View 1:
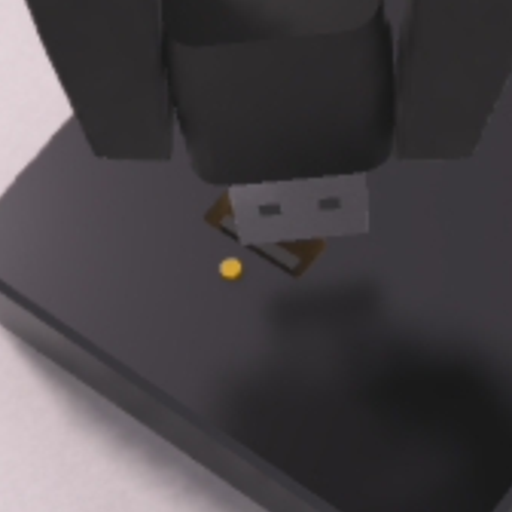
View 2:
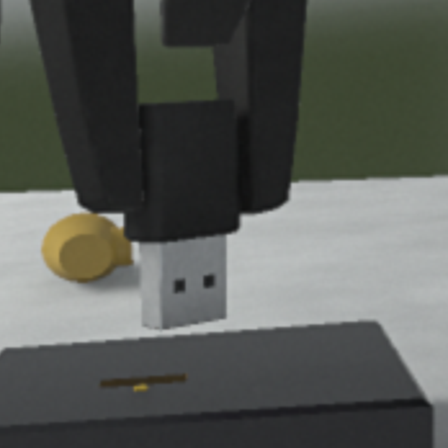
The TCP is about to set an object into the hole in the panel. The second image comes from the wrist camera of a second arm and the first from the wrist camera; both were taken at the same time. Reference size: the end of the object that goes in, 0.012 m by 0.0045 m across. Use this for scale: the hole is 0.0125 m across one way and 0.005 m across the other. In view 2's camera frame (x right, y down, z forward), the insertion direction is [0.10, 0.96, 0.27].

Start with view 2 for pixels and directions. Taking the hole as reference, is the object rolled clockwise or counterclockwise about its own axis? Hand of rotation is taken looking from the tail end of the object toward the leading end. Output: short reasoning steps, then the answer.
Across its leading end, its midline runs from (150, 328) to (217, 316)
Matched to the hole, that would run from (141, 323) to (228, 321)
So it's rolled about 41° counterclockwise
Final answer: Counterclockwise
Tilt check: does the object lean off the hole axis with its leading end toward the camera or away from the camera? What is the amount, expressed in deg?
0°
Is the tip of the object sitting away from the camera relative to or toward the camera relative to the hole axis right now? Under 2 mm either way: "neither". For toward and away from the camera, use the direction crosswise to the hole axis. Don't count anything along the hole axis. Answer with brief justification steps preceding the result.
View 2: leading end at (184, 322), hole at (143, 380)
View 1: leading end at (303, 218), hole at (263, 230)
Let g be the gap along the axis, d the offset away from view 2's camera, and s the offset to the right in view 2
s ≈ 6.5 mm
In view 2 it looks 7.6 mm out along the axis: 0.97 g + 0.23 d = 7.6
In view 1 it looks 3.8 mm across the axis (right is positive): 0.75 d + 0.67 s = 3.8
Solving: g = 8.0 mm, d = -0.7 mm
Final answer: neither
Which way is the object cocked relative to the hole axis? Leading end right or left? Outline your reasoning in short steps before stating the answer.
Leading end at (184, 322)
20 mm back along its center line: (181, 176)
If it were straight, that would be at (173, 177)
The difference has a component of 8.5 px right
At about 7.44 px/mm, that's 8.5 / 7.44 = 1.1 mm
Its tail end leans asin(1.1 / 20) = 3° that way, so its leading end points left
Final answer: Left
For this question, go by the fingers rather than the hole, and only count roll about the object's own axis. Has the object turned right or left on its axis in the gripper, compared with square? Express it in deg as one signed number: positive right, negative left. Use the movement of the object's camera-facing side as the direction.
3
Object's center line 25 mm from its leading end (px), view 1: (276, 41)
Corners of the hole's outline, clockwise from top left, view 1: (231, 182), (328, 241), (297, 279), (200, 218)
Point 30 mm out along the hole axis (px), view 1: (205, 20)
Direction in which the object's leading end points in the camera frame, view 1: [0.09, 0.27, 0.96]
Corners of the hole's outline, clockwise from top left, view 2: (101, 379), (187, 373), (186, 381), (97, 388)
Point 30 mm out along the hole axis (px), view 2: (124, 166)
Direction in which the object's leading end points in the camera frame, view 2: [0.04, 0.96, 0.27]
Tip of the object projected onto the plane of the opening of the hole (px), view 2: (189, 378)
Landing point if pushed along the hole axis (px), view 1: (313, 264)
